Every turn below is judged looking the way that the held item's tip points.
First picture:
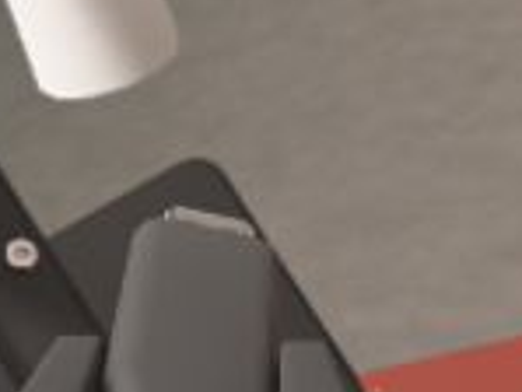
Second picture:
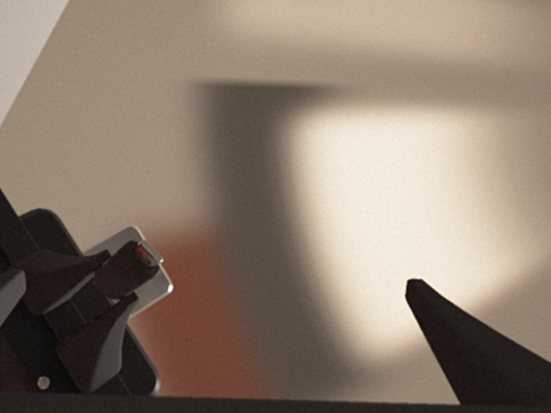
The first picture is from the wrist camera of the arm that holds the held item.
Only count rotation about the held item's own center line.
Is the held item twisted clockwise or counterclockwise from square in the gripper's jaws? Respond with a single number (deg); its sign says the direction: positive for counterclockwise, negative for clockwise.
-12.4

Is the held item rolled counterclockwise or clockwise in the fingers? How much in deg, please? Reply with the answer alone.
12.4° clockwise
